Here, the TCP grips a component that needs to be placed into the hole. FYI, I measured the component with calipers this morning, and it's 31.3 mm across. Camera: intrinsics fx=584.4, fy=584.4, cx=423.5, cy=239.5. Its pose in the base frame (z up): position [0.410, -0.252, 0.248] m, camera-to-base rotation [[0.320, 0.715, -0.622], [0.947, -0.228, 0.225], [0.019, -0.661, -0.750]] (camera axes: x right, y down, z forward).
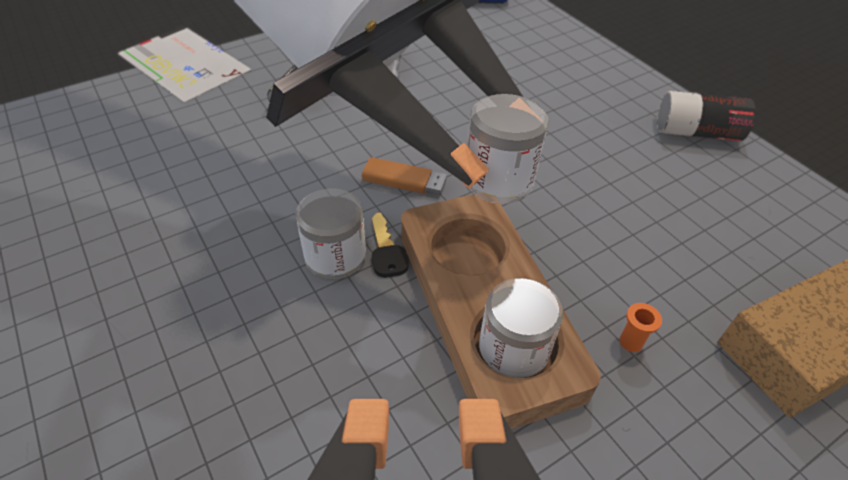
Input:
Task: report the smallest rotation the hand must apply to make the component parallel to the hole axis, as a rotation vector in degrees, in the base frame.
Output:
[3, 2, 0]
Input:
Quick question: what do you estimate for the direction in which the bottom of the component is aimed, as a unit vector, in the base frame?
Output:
[0.04, -0.05, -1.00]
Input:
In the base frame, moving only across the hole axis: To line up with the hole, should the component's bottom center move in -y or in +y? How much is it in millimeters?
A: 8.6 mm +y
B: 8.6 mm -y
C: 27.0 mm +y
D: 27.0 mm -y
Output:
B
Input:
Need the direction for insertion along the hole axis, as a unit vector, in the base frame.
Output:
[0.00, 0.00, -1.00]
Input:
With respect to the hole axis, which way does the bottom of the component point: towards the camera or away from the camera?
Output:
Towards
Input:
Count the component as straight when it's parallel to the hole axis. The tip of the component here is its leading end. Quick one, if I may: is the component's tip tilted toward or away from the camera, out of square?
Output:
Toward
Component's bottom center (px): (497, 182)
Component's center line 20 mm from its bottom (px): (504, 146)
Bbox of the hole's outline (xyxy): [431, 216, 505, 272]
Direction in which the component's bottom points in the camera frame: [-0.05, 0.70, 0.71]
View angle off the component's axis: 51 degrees
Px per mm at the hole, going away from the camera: 1.5
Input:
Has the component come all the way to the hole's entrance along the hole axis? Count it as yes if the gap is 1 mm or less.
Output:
No
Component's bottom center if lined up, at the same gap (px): (475, 181)
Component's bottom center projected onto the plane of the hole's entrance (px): (487, 244)
